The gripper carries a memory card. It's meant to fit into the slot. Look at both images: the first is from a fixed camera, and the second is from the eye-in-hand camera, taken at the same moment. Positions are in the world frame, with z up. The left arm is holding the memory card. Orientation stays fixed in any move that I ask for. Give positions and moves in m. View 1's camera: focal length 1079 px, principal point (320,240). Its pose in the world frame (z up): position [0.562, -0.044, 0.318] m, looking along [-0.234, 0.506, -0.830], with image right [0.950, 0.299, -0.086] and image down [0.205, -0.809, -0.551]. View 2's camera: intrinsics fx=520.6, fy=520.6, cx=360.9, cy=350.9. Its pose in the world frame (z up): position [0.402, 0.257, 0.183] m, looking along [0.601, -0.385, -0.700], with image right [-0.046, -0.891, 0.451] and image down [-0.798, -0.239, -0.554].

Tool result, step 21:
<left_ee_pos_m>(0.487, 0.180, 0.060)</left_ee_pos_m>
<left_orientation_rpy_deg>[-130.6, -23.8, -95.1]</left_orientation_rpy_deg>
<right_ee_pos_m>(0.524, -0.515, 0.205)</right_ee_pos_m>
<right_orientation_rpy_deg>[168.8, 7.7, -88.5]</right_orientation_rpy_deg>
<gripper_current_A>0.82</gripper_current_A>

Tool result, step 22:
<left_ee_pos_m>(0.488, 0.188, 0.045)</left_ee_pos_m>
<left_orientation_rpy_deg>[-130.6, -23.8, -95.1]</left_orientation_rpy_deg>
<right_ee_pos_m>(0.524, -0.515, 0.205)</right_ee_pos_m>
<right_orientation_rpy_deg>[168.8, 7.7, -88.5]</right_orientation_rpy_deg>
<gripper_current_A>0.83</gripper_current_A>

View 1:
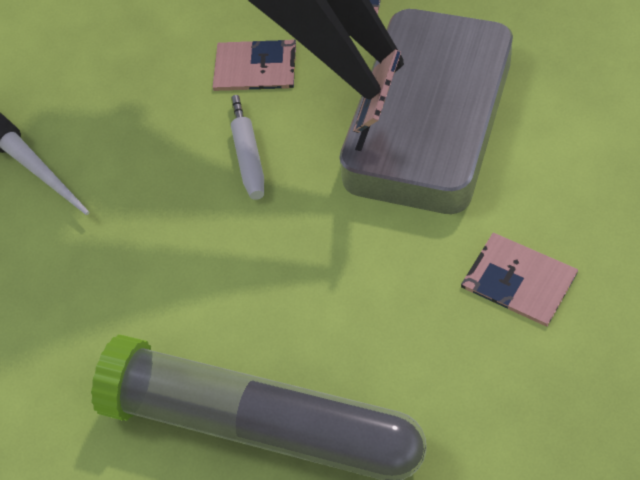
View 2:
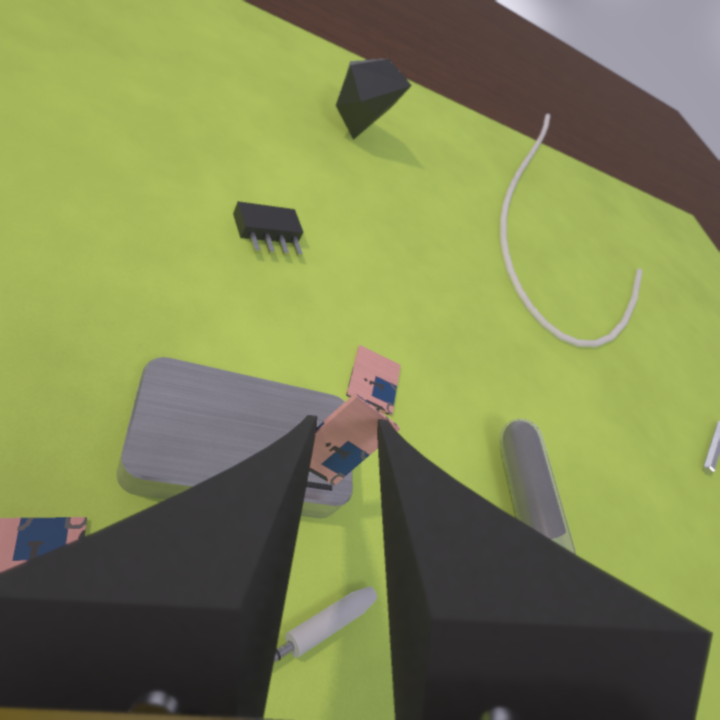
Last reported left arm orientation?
[-130.6, -23.8, -95.1]
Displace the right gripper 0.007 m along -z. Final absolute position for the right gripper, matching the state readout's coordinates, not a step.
(0.524, -0.515, 0.198)
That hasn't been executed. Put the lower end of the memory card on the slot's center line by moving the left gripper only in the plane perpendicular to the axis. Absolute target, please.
(0.488, 0.187, 0.045)
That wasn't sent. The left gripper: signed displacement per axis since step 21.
(0.001, 0.008, -0.015)
